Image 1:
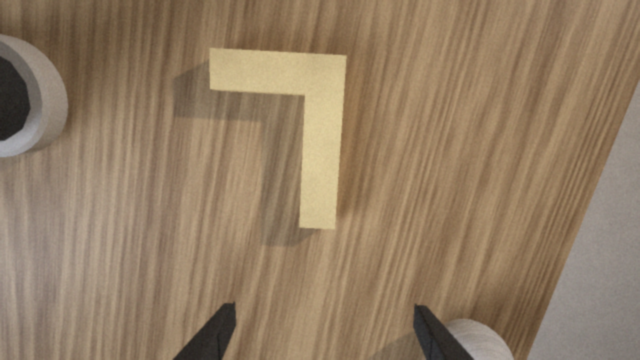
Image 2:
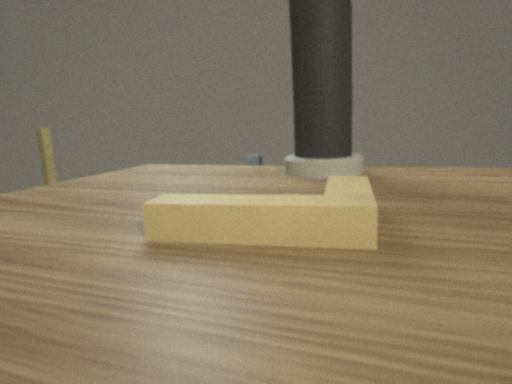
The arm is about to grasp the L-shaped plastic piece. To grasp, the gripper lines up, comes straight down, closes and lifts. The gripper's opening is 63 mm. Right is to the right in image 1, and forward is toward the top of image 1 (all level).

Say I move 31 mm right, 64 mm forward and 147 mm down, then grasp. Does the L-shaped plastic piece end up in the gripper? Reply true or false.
false

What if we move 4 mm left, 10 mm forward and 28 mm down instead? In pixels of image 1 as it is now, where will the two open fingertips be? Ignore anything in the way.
[242, 254] and [388, 255]

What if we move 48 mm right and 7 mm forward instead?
[371, 296] and [553, 297]

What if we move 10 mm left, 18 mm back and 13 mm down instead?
[223, 334] and [378, 336]
